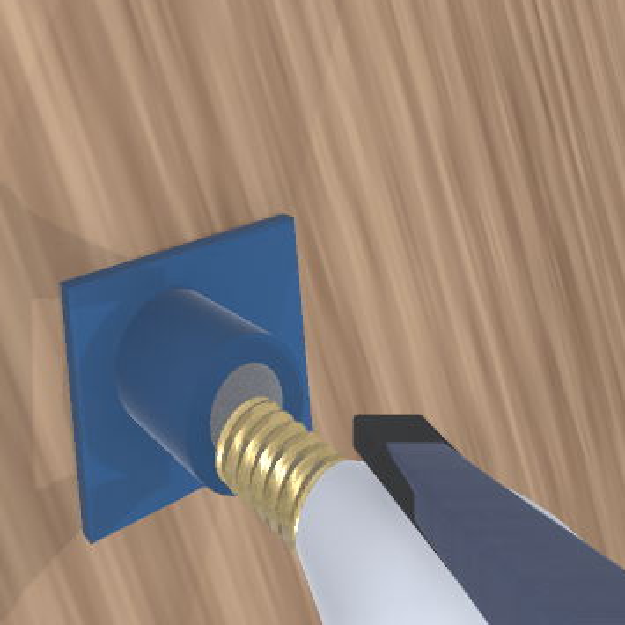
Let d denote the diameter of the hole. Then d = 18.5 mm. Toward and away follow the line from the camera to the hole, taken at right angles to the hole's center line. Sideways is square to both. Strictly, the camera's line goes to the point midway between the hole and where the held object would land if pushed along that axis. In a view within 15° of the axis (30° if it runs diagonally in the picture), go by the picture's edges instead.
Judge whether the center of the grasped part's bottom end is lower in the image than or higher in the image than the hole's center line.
lower
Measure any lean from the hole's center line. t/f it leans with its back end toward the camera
false
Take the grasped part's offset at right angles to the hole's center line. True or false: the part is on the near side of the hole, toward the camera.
True
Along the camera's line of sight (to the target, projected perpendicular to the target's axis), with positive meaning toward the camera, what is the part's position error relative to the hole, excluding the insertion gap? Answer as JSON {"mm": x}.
{"mm": 2.8}
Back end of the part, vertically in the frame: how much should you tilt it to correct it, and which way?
3°, up
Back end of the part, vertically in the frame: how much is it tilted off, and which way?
3°, down
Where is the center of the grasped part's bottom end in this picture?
(245, 439)
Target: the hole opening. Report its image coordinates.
(247, 413)
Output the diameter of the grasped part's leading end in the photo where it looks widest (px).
89 px
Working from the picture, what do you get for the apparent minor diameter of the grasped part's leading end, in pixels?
49 px
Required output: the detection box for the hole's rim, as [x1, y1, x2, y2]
[209, 363, 282, 464]
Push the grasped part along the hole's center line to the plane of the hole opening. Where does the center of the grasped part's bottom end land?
(229, 425)
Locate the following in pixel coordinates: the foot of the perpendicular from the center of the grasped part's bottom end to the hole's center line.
(264, 425)
